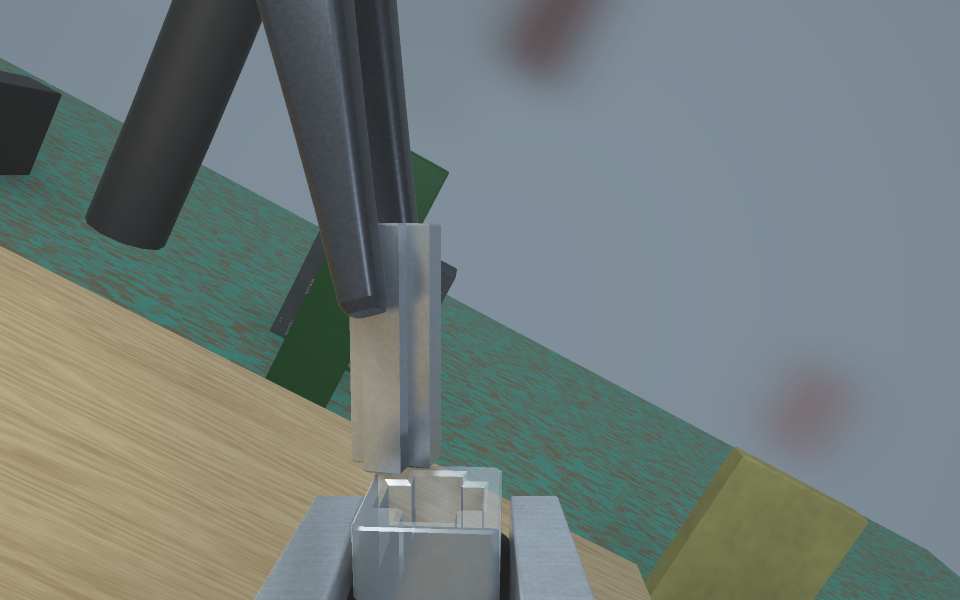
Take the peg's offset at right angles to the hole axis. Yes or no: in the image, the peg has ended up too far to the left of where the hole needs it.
Yes
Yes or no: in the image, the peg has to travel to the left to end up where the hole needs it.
No
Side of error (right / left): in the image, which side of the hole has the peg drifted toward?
Left
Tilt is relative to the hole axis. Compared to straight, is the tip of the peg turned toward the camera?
Yes
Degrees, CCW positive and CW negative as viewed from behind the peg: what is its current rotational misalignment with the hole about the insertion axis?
-10°
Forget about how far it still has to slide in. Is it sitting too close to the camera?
No
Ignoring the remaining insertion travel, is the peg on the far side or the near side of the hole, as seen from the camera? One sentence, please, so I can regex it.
It is on the far side.
